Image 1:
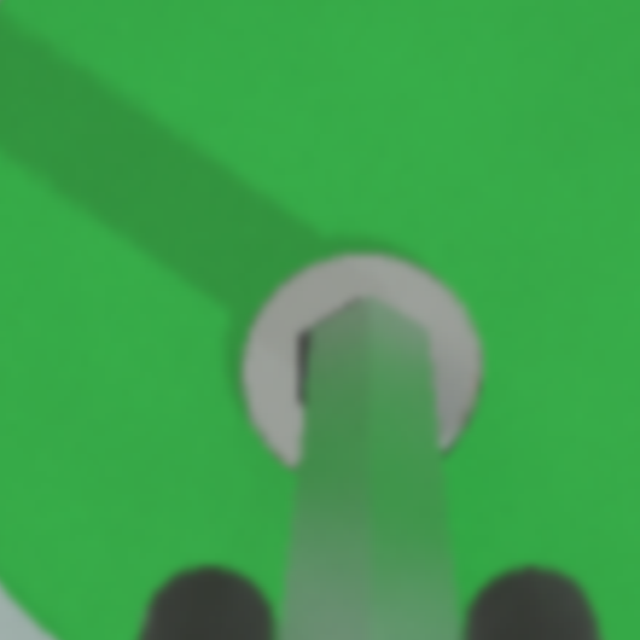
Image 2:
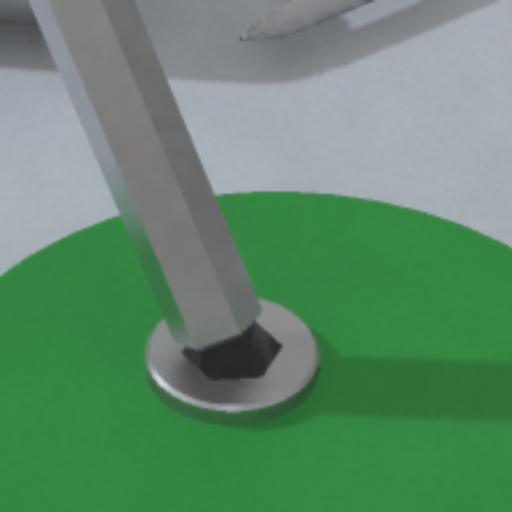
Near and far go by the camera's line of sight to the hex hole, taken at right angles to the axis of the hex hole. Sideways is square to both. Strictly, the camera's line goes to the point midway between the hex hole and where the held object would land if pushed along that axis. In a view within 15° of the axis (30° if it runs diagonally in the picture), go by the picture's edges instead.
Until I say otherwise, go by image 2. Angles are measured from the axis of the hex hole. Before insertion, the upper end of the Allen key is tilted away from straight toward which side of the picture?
Left
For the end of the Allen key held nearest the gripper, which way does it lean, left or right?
left
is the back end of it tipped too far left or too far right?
left
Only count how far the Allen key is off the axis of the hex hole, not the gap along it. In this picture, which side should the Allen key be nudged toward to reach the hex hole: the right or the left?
It should be nudged toward the right.
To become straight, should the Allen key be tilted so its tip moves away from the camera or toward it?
It should be tilted so its tip moves away from the camera.
